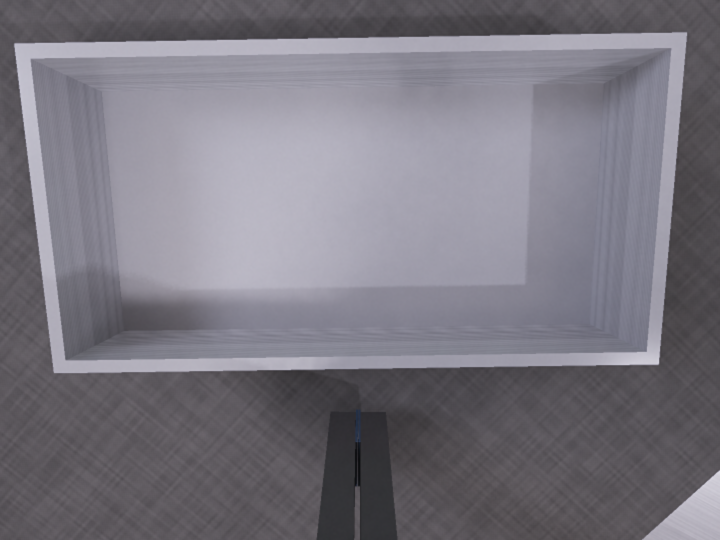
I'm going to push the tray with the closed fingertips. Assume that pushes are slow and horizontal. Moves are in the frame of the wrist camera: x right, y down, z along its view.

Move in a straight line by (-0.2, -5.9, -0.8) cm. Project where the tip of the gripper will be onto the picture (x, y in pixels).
(352, 277)

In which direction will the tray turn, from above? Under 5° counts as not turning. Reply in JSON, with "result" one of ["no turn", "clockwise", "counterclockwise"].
{"result": "no turn"}

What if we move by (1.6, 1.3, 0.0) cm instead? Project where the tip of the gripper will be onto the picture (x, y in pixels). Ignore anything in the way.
(399, 463)
